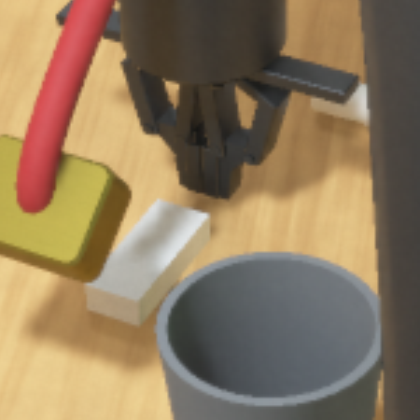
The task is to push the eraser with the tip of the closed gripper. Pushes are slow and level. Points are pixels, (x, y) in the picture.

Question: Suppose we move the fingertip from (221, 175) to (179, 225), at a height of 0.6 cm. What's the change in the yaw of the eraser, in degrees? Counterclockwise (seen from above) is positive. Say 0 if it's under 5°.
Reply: 0
